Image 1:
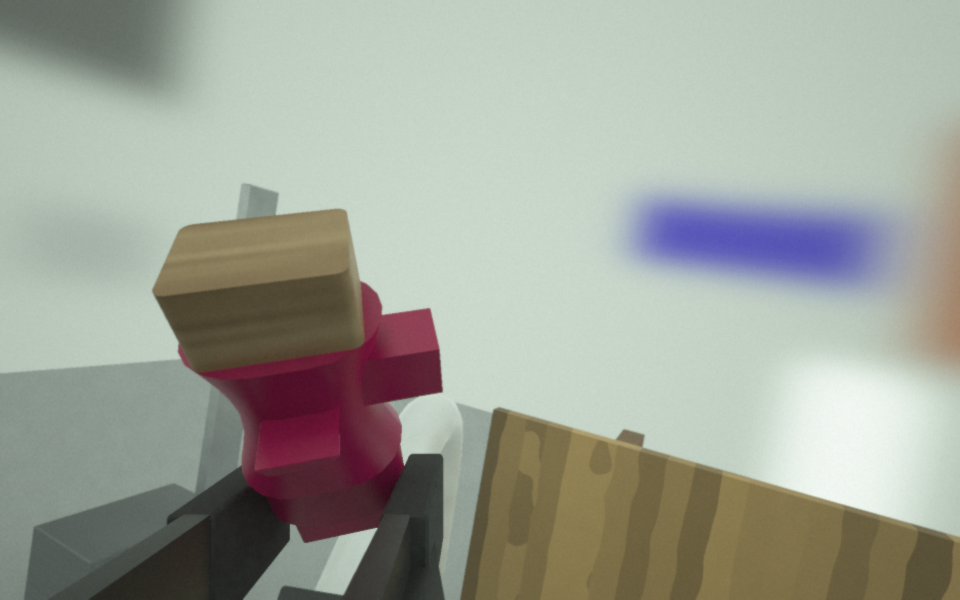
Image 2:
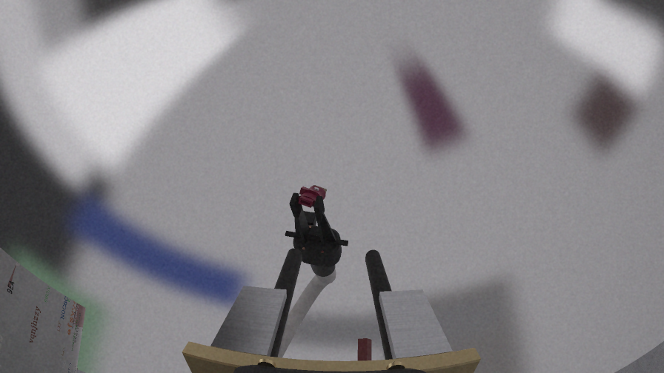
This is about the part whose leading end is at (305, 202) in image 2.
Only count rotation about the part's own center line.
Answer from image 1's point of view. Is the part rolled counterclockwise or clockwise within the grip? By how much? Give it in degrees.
Counterclockwise, 12.6°
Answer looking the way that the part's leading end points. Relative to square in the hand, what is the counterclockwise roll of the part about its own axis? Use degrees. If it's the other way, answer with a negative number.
12.6
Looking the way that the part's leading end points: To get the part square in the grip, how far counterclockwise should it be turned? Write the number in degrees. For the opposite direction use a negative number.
-12.6
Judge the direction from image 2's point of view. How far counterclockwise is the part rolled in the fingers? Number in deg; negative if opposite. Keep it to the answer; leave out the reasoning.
-12.6
